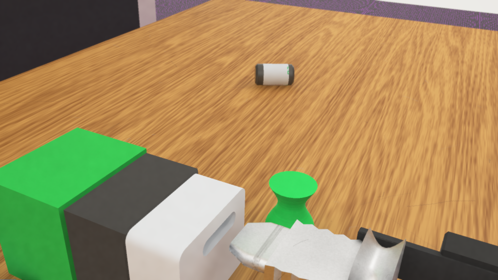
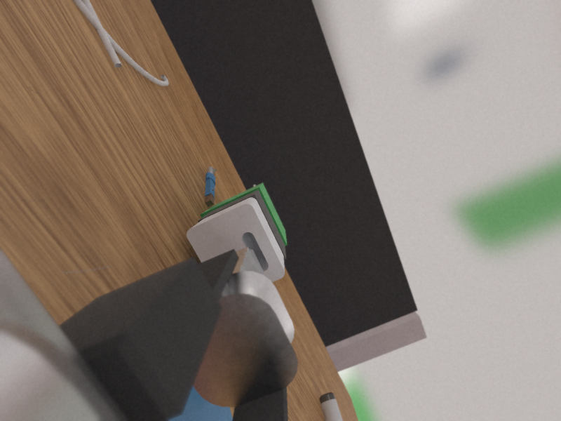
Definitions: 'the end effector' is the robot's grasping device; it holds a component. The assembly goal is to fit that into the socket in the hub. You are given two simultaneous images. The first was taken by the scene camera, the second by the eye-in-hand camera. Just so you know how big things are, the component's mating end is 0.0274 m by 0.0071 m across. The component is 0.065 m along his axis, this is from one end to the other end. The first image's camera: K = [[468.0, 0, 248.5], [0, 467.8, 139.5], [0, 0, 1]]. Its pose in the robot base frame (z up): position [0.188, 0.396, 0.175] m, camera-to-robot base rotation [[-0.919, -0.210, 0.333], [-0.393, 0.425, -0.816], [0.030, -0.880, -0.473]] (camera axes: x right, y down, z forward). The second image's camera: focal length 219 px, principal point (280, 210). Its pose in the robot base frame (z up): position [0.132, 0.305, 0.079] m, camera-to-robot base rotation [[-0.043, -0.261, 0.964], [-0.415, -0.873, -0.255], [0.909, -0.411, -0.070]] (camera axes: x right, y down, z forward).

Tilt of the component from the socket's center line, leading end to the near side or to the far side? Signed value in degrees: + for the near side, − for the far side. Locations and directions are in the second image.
0

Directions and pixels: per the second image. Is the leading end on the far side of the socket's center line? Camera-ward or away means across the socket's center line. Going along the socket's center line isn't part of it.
yes

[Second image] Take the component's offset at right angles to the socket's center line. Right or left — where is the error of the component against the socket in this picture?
Right

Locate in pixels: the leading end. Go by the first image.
(239, 236)

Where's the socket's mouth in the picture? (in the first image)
(220, 233)

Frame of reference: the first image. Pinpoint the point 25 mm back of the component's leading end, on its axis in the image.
(293, 255)

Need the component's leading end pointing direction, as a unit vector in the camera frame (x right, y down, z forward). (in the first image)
[-0.89, -0.23, 0.39]

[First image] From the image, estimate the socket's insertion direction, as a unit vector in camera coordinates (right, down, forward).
[-0.89, -0.24, 0.39]

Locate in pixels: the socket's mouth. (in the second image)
(255, 252)

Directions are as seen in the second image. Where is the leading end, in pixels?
(254, 262)

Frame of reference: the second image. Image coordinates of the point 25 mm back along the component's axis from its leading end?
(249, 284)

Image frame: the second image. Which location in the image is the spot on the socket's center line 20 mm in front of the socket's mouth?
(251, 266)

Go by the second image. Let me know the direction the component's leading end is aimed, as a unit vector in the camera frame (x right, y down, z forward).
[-0.02, -0.20, 0.98]

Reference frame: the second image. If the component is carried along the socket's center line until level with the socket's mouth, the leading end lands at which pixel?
(256, 257)

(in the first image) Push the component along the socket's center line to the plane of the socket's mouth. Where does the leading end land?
(223, 230)
